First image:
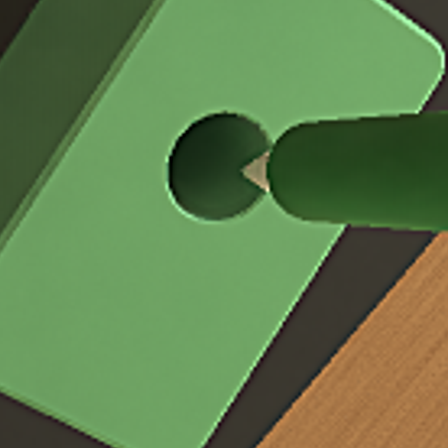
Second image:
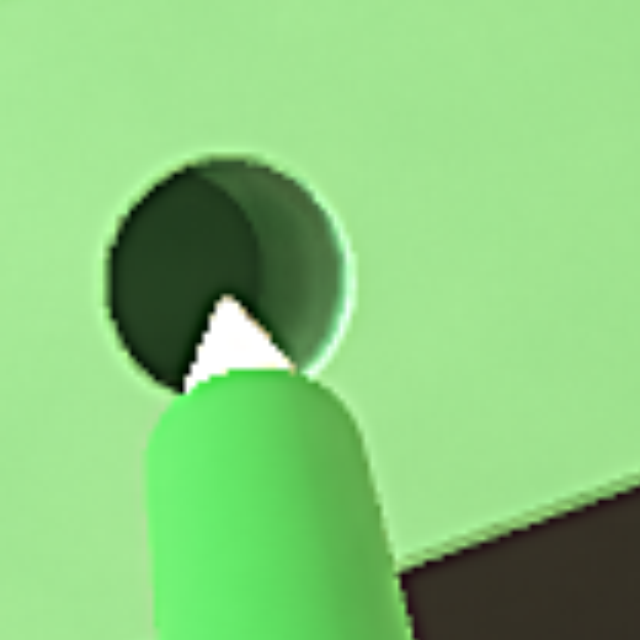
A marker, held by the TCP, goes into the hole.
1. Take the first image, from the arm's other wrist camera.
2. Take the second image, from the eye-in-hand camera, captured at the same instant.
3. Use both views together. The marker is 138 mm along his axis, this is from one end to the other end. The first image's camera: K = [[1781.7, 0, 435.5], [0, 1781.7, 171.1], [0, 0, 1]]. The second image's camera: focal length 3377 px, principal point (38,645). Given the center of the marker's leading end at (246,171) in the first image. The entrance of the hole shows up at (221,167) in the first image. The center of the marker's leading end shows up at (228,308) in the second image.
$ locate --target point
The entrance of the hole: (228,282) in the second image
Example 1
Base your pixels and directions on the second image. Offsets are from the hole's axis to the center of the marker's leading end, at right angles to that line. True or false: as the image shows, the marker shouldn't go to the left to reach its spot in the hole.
True

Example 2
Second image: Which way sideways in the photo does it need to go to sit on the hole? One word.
right

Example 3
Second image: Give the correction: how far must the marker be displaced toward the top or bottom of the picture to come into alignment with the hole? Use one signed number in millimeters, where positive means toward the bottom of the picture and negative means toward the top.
-1.7 mm

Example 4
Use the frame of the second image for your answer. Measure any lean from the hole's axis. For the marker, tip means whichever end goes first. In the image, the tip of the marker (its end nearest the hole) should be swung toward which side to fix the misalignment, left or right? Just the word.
left

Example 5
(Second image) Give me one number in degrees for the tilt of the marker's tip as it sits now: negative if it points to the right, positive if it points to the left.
-5°

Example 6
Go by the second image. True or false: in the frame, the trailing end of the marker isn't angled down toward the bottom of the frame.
False

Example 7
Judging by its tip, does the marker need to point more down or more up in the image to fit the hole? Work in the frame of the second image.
down
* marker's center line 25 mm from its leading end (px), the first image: (293,171)
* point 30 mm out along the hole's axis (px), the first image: (293,218)
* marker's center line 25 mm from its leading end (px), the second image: (246,421)
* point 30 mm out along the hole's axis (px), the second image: (288,292)
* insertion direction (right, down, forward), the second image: [-0.09, -0.13, 0.99]
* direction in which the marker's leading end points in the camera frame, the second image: [0.00, -0.41, 0.91]
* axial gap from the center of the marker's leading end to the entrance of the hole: 10.6 mm
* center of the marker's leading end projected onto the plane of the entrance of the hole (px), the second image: (209,304)
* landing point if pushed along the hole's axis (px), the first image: (222,154)

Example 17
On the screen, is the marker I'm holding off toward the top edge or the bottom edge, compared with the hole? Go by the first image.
top

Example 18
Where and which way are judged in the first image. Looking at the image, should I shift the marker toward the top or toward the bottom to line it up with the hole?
Shift it toward the bottom of the image.
